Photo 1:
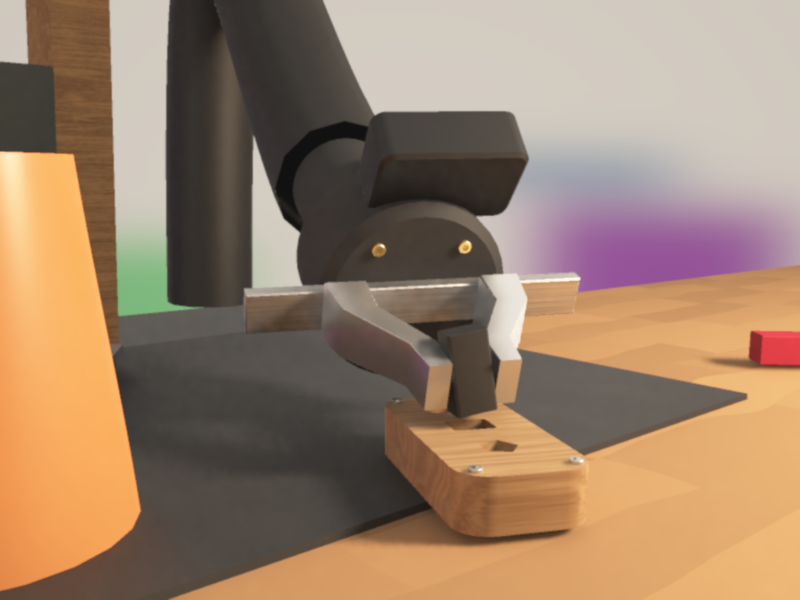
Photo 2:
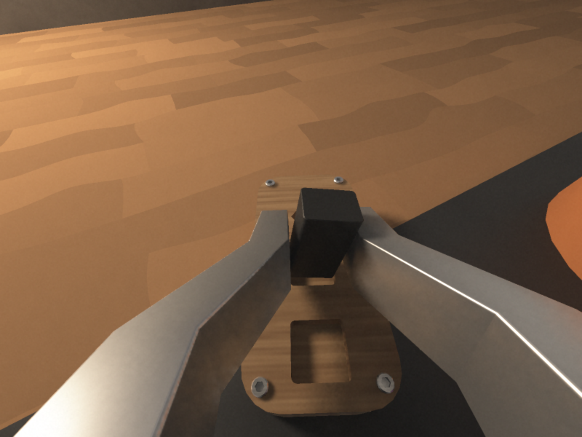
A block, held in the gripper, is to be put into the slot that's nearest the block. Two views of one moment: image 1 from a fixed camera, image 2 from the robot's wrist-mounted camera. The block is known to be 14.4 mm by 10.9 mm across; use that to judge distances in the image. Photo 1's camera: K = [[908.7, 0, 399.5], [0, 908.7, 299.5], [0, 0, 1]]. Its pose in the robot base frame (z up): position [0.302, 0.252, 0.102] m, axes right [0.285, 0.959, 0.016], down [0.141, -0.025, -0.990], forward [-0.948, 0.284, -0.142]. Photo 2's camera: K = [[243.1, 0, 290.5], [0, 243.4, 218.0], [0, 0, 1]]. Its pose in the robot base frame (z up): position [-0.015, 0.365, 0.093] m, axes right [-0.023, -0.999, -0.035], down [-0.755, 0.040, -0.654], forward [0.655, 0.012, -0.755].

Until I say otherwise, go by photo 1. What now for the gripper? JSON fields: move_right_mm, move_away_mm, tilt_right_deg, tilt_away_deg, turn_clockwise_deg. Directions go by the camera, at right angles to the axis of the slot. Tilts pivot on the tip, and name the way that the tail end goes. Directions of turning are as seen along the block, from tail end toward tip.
{"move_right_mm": -0.6, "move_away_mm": -0.5, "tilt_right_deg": 9, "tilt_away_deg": 3, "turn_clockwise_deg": 1}
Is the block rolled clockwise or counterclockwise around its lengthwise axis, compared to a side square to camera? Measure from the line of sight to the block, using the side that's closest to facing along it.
Counterclockwise
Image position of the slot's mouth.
[470, 424]
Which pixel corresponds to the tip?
[472, 410]
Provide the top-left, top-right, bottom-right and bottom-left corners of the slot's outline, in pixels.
[443, 421], [484, 418], [497, 427], [454, 431]
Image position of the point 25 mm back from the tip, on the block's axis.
[463, 337]
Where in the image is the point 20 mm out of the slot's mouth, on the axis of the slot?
[471, 366]
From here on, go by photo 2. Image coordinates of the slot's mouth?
[311, 269]
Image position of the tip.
[310, 262]
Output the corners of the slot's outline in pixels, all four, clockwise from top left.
[289, 256], [331, 254], [336, 284], [290, 286]
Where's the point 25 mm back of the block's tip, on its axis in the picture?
[328, 211]
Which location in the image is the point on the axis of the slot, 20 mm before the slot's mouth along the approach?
[314, 234]
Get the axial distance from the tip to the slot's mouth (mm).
5 mm
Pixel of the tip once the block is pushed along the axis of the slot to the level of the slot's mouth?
[309, 270]
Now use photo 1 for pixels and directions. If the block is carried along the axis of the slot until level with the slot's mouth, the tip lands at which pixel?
[472, 424]
